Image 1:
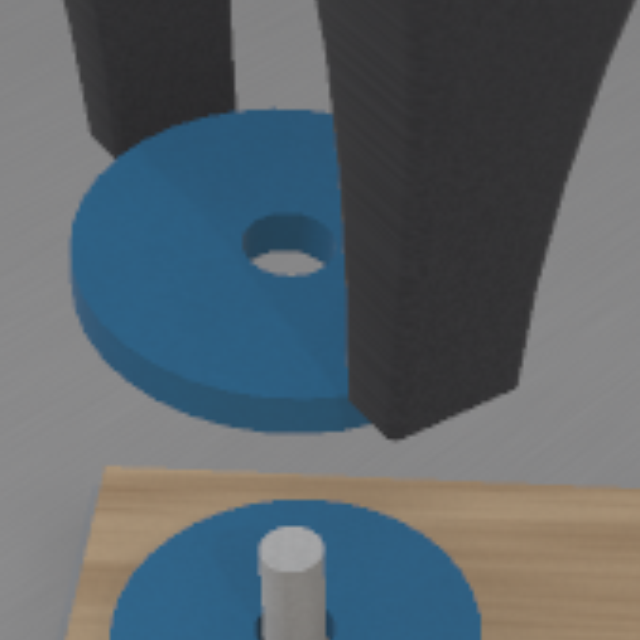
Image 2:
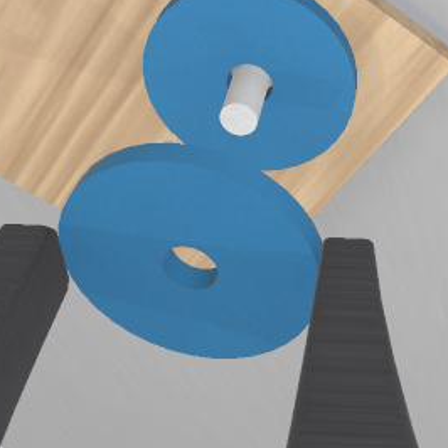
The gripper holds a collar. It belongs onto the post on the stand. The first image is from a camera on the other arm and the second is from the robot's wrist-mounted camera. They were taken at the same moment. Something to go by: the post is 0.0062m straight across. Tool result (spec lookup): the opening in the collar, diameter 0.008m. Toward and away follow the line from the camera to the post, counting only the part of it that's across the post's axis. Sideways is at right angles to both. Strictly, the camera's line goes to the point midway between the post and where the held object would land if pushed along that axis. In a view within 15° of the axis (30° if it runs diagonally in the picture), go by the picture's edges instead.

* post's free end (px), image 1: (291, 549)
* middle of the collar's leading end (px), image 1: (286, 281)
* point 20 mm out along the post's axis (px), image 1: (283, 392)
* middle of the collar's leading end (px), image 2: (198, 248)
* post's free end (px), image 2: (238, 119)
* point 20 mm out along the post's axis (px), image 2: (215, 191)
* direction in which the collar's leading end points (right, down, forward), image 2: [0.12, -0.67, 0.73]
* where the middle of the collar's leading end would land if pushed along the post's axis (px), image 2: (238, 123)
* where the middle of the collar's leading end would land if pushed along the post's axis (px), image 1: (298, 546)
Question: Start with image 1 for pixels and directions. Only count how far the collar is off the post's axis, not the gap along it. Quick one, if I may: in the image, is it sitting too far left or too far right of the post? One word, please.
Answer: right
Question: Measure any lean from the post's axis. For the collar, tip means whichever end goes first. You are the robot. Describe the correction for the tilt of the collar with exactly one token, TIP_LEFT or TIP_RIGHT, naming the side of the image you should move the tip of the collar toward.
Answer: TIP_RIGHT
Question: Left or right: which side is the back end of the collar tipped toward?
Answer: Right
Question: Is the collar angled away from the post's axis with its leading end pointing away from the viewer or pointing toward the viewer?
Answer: away
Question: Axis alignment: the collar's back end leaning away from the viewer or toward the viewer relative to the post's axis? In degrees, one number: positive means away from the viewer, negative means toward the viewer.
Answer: -3.8
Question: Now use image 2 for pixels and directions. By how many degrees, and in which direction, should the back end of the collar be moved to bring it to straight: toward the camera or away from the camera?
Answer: 3.6°, toward the camera
